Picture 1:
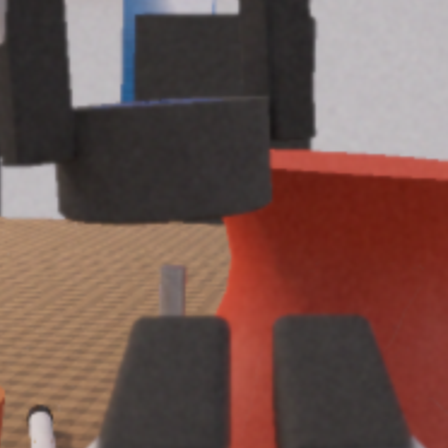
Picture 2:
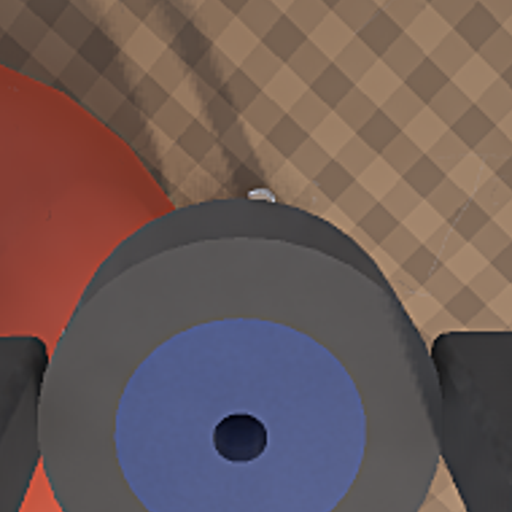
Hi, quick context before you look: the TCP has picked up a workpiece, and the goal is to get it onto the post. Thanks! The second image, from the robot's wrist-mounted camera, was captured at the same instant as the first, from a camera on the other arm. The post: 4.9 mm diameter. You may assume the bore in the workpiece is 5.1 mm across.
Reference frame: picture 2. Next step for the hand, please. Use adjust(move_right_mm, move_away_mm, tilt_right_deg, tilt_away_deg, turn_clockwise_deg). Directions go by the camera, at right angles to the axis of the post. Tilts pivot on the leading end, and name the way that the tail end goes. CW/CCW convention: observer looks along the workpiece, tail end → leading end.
adjust(-1.6, 0.2, -4, 0, 0)
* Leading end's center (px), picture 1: (165, 207)
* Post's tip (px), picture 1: (173, 267)
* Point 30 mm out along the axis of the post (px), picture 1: (176, 101)
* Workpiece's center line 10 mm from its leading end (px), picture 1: (162, 151)
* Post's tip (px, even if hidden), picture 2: (230, 334)
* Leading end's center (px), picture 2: (237, 366)
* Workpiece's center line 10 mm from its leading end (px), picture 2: (238, 401)
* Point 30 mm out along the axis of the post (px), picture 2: (207, 433)
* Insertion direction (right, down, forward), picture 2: [0.09, -0.38, 0.92]
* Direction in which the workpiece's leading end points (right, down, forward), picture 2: [0.01, -0.39, 0.92]
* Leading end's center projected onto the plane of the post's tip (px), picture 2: (243, 336)
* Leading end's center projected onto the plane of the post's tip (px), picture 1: (164, 267)
